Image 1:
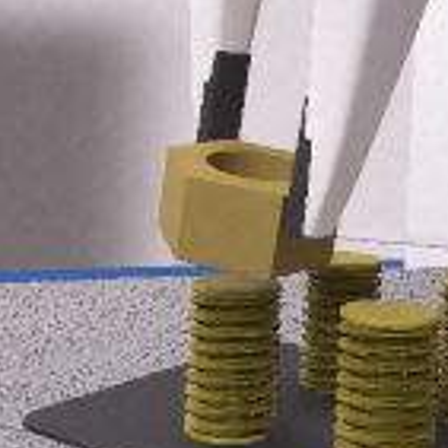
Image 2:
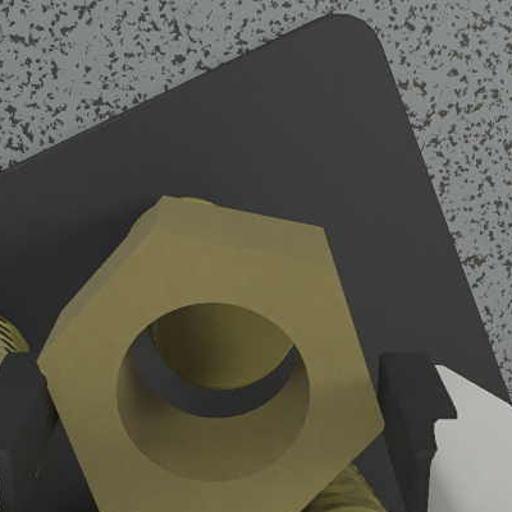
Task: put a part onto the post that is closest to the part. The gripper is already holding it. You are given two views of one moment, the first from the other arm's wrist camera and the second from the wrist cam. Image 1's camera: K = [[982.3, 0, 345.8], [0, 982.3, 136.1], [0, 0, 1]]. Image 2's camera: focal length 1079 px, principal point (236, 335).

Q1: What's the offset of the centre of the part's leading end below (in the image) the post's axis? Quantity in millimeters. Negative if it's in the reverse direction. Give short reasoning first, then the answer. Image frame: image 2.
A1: Leading end at (216, 340), post at (228, 321)
Gap along the axis ≈ 10.1 mm
Pushed straight on, it lands at (202, 318)
Its miss has a component of 4.5 px toward the top of the picture
Scale that way ≈ 6.24 px/mm
Offset = 4.5 / 6.24 = 0.7 mm
So: -0.7
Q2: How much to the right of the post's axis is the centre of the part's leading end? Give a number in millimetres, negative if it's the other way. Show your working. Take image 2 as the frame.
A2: Leading end at (216, 340), post at (228, 321)
Gap along the axis ≈ 10.1 mm
Pushed straight on, it lands at (202, 318)
Its miss has a component of 25.9 px to the left
Scale that way ≈ 6.47 px/mm
Offset = 25.9 / 6.47 = 4.0 mm
So: -4.0
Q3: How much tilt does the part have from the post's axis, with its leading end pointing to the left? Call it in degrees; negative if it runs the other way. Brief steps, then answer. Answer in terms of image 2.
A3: Leading end at (216, 340)
20 mm back along its center line: (213, 393)
If it were straight, that would be at (249, 392)
The difference has a component of 35.1 px to the left
At about 7.82 px/mm, that's 35.1 / 7.82 = 4.5 mm
Its rear end leans asin(4.5 / 20) = 13° that way, so its leading end points to the right
So: -13
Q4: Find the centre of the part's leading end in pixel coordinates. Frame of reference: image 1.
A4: (243, 244)
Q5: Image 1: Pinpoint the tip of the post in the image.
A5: (236, 281)
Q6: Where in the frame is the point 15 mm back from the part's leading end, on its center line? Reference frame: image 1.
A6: (252, 186)
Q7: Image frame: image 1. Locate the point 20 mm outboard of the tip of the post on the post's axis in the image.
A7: (240, 202)
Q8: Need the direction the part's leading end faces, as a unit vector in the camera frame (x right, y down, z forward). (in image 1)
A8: [-0.17, 0.96, 0.23]
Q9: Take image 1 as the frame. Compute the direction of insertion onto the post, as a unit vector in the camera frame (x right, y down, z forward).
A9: [-0.05, 1.00, 0.05]
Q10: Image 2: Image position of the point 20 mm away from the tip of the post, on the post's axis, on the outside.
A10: (260, 367)
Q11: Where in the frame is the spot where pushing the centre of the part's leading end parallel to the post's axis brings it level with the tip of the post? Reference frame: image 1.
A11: (241, 285)
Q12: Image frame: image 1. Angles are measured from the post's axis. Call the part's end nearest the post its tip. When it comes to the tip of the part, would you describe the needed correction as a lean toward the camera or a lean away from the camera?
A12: Toward
